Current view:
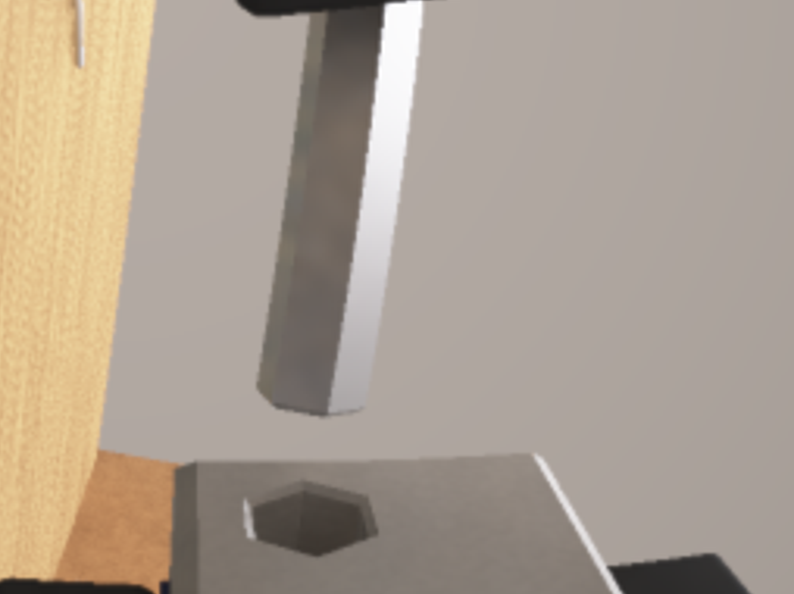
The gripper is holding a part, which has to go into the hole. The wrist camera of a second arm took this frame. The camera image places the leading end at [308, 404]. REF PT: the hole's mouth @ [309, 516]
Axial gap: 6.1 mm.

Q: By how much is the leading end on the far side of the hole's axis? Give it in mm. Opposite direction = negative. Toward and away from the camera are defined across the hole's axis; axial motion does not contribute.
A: 4
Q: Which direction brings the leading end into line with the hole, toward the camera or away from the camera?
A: toward
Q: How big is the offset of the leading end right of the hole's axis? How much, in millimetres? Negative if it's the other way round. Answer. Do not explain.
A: -1
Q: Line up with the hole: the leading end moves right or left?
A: right
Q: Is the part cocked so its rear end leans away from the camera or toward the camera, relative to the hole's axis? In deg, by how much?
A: 14° away
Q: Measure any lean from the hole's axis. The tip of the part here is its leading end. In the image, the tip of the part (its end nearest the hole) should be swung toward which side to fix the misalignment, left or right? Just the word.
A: right
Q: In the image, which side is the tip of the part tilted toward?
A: Left
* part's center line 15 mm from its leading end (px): [344, 176]
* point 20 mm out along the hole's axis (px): [333, 220]
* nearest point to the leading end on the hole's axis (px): [317, 434]
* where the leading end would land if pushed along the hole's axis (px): [301, 484]
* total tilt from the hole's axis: 14°
